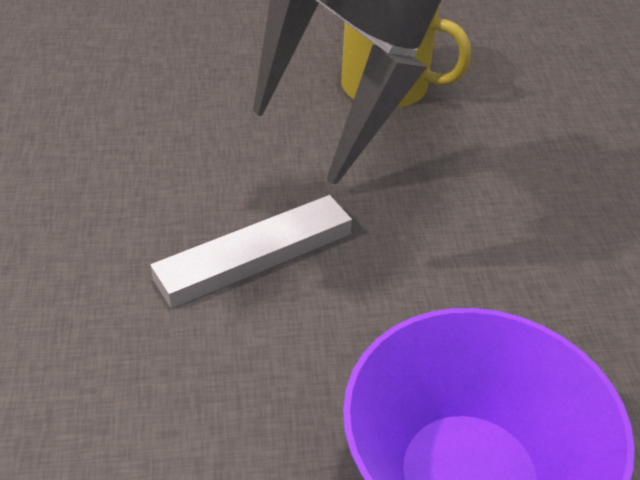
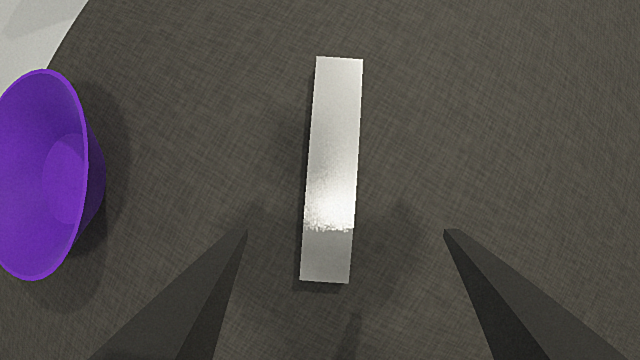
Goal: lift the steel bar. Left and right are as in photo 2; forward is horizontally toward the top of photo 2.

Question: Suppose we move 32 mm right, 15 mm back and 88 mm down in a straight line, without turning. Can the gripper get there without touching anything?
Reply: No
